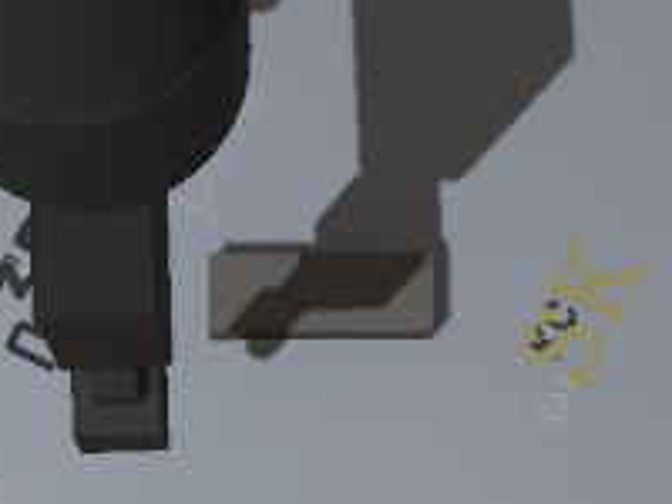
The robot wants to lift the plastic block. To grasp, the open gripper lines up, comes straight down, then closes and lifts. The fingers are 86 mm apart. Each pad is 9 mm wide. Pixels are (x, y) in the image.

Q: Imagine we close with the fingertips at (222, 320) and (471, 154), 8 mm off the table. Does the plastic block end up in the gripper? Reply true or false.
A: false
